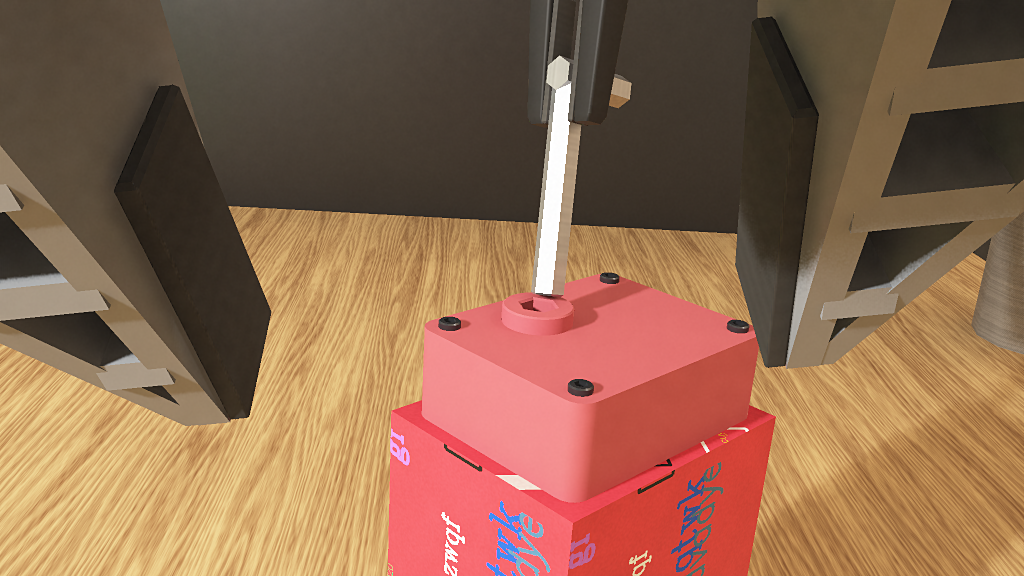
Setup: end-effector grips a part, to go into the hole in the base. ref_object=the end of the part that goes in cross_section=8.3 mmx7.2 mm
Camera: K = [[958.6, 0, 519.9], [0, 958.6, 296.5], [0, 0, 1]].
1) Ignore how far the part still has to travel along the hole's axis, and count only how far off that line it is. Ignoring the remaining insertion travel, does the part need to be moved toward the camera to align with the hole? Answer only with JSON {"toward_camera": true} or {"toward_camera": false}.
{"toward_camera": true}
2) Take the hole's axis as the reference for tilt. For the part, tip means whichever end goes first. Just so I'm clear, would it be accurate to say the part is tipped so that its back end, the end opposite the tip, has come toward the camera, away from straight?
No
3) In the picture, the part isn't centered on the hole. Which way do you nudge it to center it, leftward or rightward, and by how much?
Leftward, 1.9 mm
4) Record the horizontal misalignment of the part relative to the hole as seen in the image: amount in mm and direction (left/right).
1.9 mm right
